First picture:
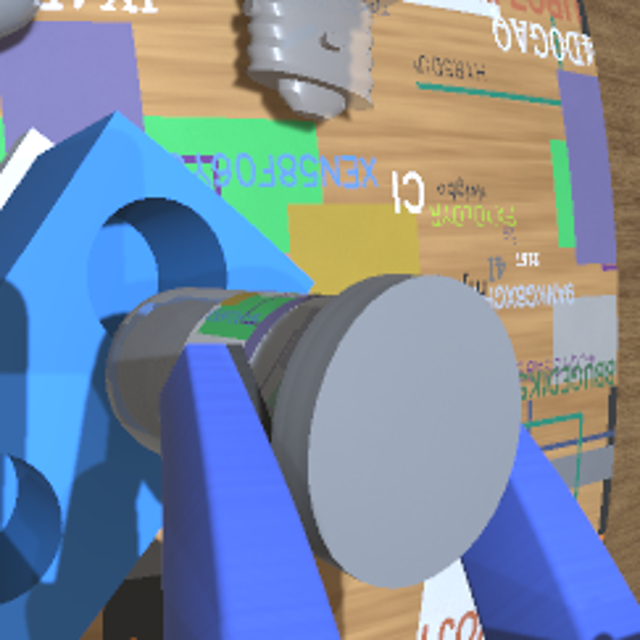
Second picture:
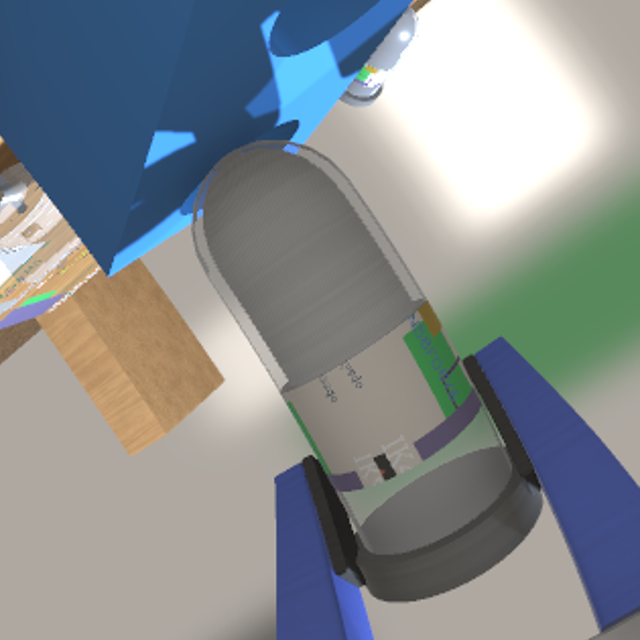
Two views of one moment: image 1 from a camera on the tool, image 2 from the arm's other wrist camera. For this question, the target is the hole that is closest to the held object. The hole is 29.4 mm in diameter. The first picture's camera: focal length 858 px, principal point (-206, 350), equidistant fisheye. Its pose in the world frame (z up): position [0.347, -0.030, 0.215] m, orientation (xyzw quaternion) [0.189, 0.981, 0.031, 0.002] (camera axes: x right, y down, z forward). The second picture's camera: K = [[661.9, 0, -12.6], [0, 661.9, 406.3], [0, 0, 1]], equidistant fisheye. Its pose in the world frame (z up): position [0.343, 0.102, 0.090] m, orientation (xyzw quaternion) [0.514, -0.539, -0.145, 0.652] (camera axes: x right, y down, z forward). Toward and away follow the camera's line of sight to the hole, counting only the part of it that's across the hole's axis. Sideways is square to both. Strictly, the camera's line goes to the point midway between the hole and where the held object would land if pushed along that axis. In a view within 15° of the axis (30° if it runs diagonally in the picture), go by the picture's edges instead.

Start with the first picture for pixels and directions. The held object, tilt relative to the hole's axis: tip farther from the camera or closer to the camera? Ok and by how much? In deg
closer, 2°

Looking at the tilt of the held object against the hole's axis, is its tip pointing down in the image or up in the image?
up

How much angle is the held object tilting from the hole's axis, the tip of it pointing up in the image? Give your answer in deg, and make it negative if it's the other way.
2
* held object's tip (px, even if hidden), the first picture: (152, 364)
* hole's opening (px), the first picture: (159, 276)
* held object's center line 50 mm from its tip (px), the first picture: (309, 404)
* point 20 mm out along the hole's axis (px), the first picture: (209, 274)
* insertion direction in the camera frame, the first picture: [-0.01, -0.06, 1.00]
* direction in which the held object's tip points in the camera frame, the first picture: [-0.04, -0.09, 1.00]
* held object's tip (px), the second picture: (228, 158)
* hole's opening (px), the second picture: (240, 168)
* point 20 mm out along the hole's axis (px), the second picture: (305, 254)
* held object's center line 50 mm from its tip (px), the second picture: (394, 418)
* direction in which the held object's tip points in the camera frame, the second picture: [-0.52, -0.85, 0.12]
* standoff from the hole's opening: 0 mm
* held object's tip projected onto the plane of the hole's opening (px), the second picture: (227, 157)
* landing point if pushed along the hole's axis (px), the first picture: (151, 364)

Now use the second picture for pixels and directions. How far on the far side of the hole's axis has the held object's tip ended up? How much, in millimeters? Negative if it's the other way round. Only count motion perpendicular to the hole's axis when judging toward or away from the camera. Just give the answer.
-16

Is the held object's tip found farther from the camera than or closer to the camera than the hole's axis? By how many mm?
closer, 16 mm
